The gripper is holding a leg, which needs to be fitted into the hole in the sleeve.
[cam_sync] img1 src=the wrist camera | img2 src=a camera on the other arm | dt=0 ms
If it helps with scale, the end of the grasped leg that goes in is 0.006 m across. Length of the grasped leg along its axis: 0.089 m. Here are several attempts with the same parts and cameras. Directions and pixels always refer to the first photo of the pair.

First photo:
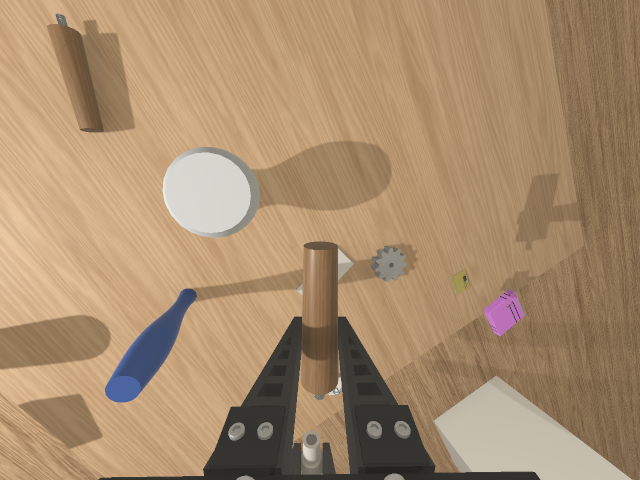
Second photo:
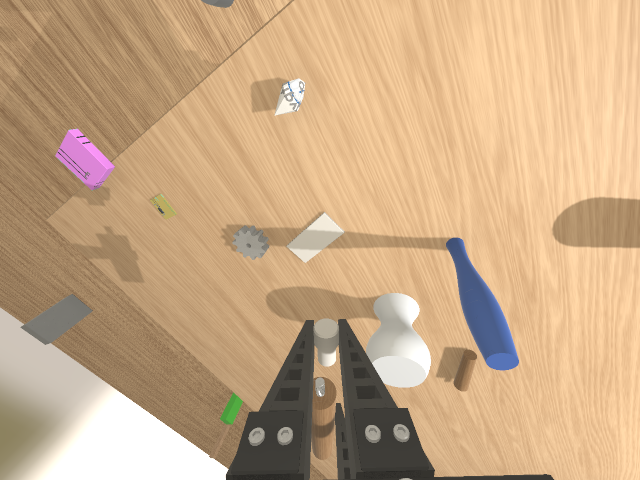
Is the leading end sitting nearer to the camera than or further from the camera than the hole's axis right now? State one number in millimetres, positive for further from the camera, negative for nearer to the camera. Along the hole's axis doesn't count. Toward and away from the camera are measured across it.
4
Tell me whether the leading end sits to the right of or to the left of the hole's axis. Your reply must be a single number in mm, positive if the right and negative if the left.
5
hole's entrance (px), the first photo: [311, 439]

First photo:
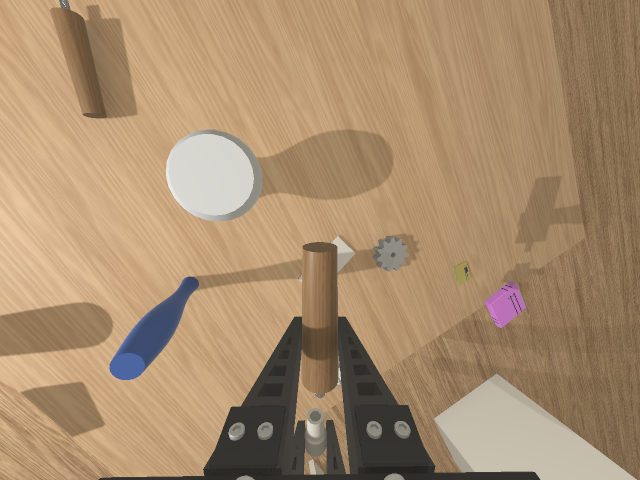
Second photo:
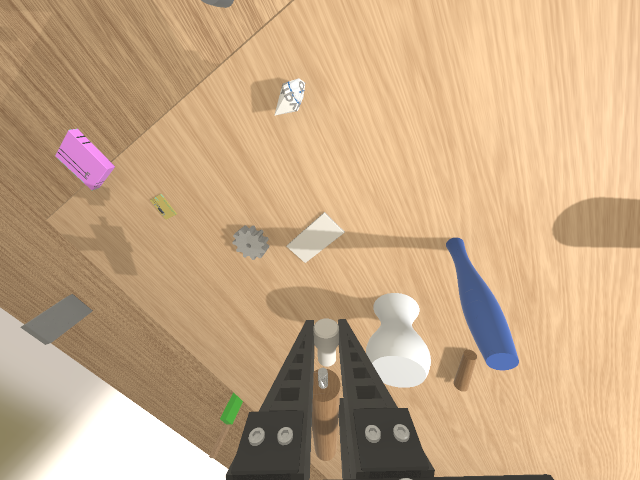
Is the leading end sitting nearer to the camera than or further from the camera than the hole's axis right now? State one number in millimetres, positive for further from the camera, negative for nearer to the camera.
2
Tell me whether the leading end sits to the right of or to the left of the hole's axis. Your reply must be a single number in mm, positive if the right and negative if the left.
3
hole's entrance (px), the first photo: [315, 415]

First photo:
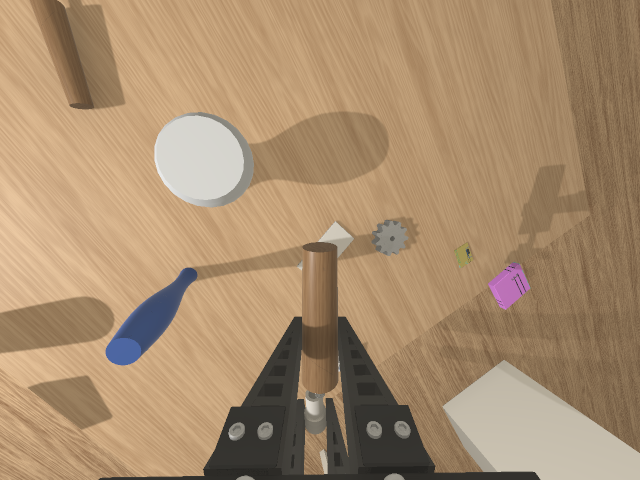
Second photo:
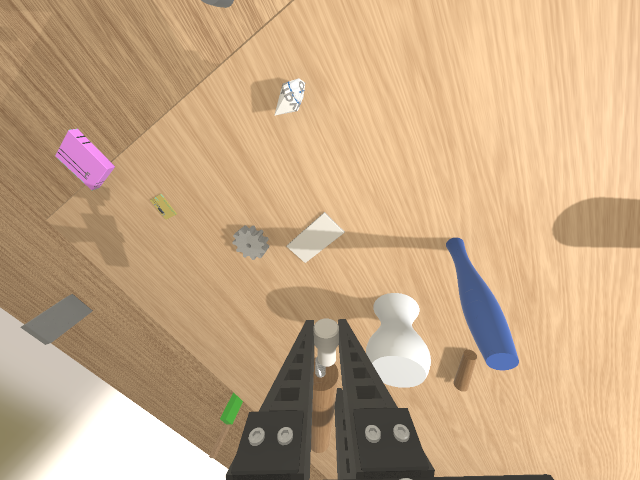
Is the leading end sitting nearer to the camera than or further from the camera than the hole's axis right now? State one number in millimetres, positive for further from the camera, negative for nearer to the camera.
-1
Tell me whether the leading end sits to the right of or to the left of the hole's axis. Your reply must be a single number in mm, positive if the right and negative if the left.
3
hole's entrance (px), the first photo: [314, 393]

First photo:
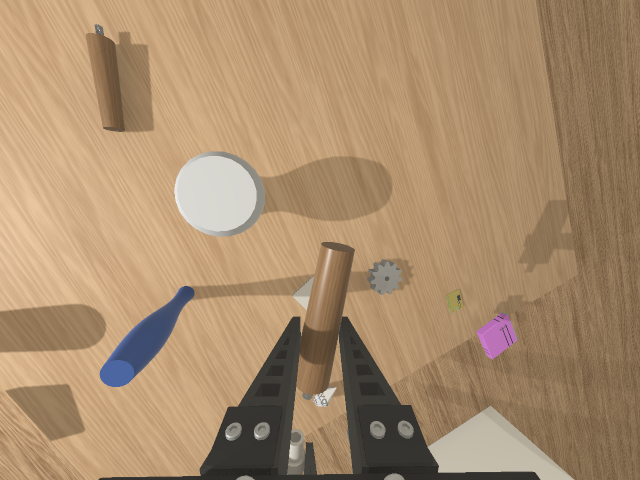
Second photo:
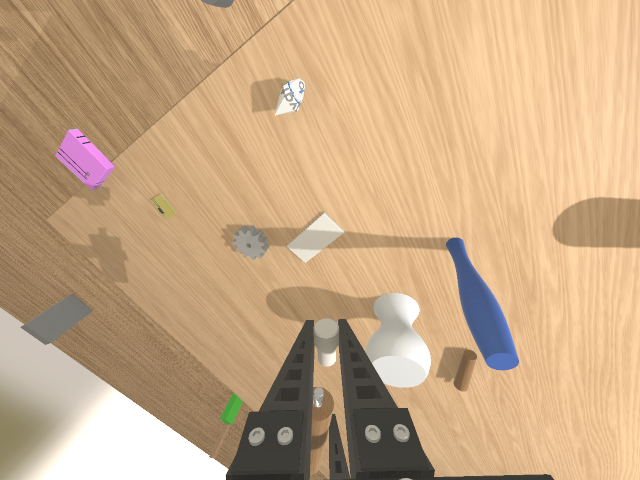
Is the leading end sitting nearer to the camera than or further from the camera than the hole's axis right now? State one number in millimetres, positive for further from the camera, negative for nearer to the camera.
0
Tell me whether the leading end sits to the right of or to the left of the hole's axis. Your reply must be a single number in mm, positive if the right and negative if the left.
5
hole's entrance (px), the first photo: [295, 437]

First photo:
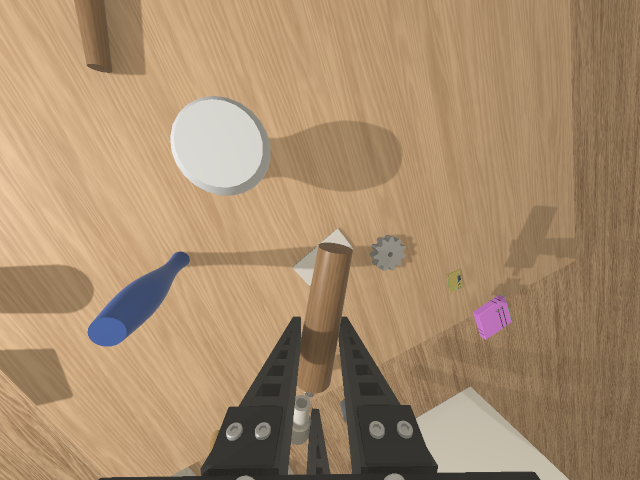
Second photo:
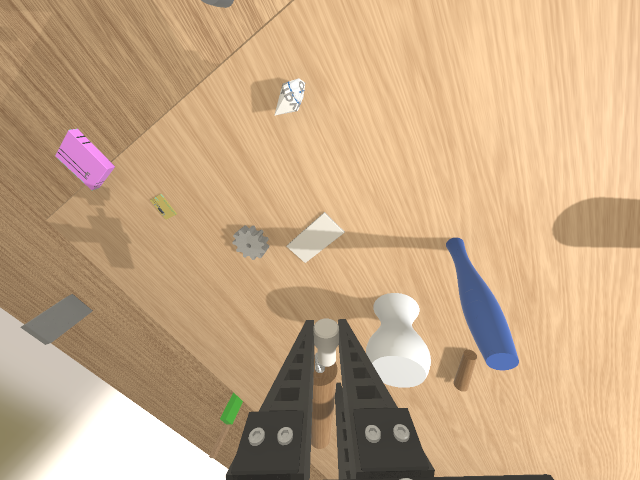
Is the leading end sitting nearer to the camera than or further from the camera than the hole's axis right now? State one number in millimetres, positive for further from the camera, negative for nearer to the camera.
4
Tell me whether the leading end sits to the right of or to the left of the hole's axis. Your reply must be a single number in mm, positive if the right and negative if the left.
4
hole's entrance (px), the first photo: [301, 402]

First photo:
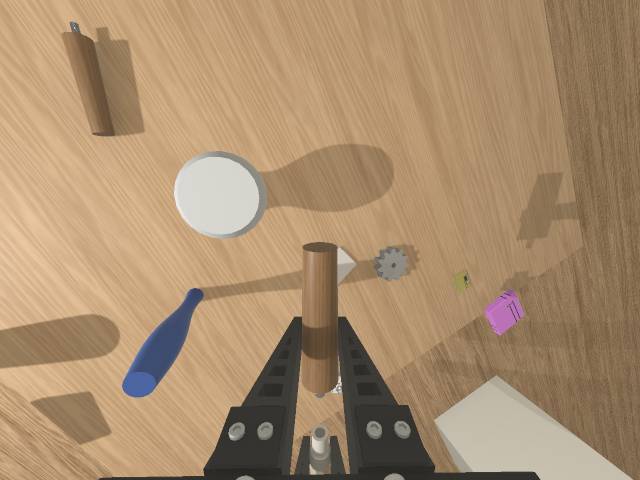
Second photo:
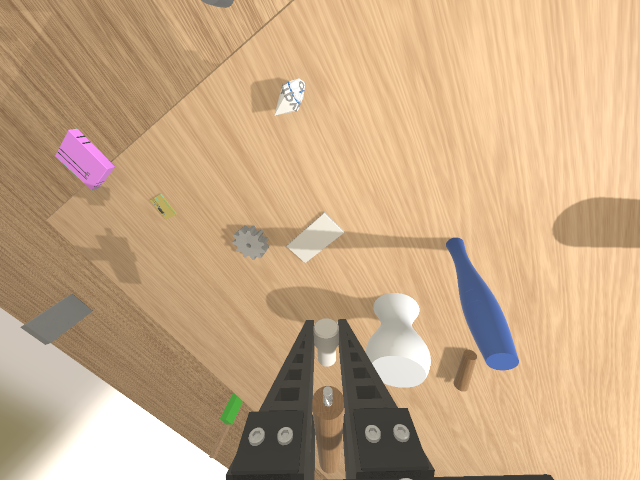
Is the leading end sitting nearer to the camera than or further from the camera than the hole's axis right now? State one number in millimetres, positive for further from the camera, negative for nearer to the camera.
0
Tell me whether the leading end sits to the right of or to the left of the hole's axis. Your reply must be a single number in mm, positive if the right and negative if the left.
0
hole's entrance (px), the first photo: [320, 432]
